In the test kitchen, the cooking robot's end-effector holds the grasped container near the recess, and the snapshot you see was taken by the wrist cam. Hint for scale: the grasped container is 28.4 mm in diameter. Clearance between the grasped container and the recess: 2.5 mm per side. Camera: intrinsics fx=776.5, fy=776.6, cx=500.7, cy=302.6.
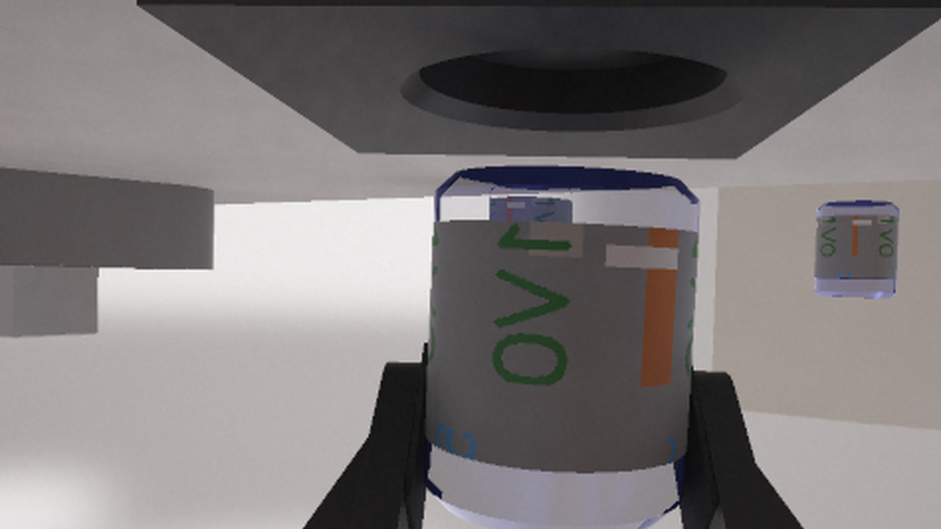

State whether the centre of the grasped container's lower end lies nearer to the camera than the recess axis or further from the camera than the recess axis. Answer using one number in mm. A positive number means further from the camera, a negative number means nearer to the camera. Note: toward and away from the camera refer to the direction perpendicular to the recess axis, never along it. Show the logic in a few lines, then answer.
Leading end at [566, 179], recess at [569, 98]
Gap along the axis ≈ 9.2 mm
Pushed straight in, it lands at [569, 93]
Its miss has a component of 5.0 px nearer to the camera
Scale that way ≈ 2.2 px/mm
Offset = 5.0 / 2.2 = 2.3 mm
Final answer: -2.3

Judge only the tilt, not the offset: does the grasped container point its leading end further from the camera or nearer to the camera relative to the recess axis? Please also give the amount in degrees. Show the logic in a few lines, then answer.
Leading end at [566, 179]
30 mm back along its center line: [553, 452]
If it were straight, that would be at [558, 454]
The difference has a component of 2.0 px further from the camera
At about 1.97 px/mm, that's 2.0 / 1.97 = 1.0 mm
Its rear end leans asin(1.0 / 30) = 2° that way, so its leading end points nearer to the camera
Final answer: Nearer, 2°

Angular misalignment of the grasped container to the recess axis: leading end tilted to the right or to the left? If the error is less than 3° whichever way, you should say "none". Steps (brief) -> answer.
Leading end at [566, 179]
30 mm back along its center line: [553, 452]
If it were straight, that would be at [558, 454]
The difference has a component of 5.2 px to the left
At about 9.11 px/mm, that's 5.2 / 9.11 = 0.6 mm
Its rear end leans asin(0.6 / 30) = 1° that way, so its leading end points to the right
Final answer: none
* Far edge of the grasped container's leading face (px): [566, 189]
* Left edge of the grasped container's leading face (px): [455, 175]
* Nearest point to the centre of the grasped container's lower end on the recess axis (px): [567, 182]
